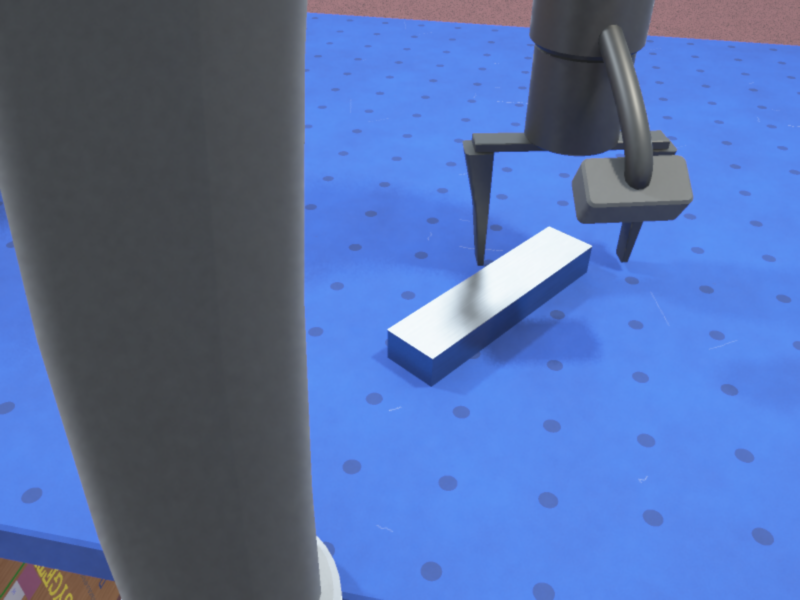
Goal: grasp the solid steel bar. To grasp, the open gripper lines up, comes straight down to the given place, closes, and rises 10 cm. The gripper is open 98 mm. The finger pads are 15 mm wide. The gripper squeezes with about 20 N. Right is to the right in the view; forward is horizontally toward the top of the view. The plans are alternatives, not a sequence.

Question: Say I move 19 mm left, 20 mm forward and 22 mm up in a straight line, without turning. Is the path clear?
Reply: Yes

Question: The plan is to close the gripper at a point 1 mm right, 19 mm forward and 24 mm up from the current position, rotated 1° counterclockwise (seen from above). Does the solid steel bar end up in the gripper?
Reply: No

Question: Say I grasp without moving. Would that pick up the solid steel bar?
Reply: No
